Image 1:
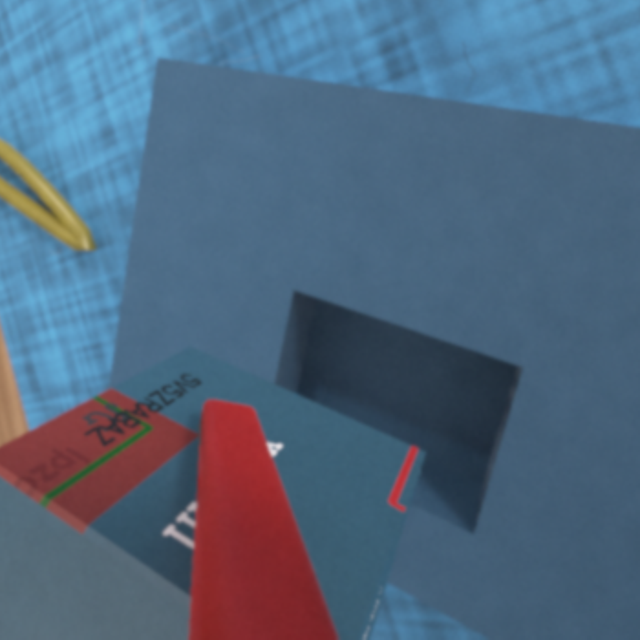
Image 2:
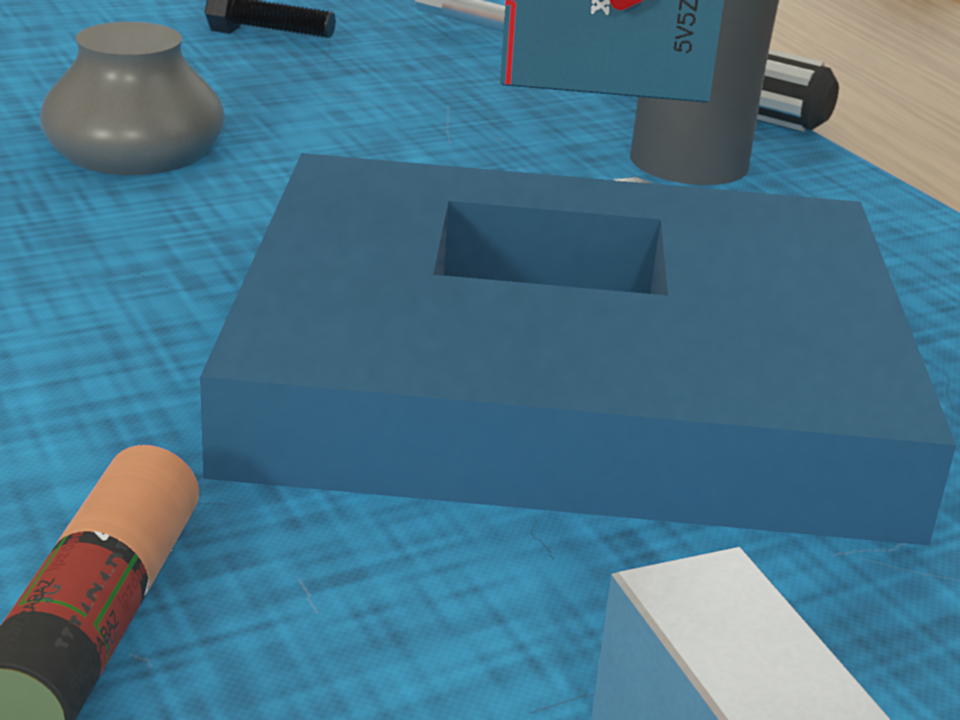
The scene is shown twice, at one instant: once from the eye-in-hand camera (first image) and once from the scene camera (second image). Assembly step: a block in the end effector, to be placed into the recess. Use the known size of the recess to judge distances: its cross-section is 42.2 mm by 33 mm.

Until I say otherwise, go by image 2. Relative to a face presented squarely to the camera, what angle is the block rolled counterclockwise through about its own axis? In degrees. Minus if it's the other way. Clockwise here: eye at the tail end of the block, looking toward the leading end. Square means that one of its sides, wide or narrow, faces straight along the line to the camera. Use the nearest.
1

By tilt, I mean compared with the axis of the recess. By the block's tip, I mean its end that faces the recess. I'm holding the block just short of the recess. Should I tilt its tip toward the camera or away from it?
Toward the camera.

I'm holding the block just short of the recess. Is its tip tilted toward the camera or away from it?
Away from the camera.

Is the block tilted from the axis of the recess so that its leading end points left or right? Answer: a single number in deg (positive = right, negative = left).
0

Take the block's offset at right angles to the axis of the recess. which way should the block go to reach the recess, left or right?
left

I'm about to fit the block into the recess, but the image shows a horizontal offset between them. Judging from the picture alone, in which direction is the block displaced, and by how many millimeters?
Right, 6.1 mm.

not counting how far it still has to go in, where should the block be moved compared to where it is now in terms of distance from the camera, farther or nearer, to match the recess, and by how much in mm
farther, 1.0 mm
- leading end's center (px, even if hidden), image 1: [276, 474]
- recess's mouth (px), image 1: [378, 404]
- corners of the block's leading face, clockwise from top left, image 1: [194, 350], [421, 452], [371, 618], [163, 492]
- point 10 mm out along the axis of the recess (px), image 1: [364, 426]
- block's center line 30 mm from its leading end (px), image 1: [161, 614]
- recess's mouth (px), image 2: [552, 245]
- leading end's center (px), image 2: [605, 67]
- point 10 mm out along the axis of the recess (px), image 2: [557, 196]
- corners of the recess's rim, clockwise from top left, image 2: [448, 200], [660, 219], [668, 295], [433, 274]
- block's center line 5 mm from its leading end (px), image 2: [608, 40]
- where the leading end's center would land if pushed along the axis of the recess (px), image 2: [584, 251]
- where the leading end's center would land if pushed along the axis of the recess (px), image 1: [348, 386]

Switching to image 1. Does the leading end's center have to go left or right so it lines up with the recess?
right

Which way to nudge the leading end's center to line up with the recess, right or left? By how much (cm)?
right, 0.57 cm
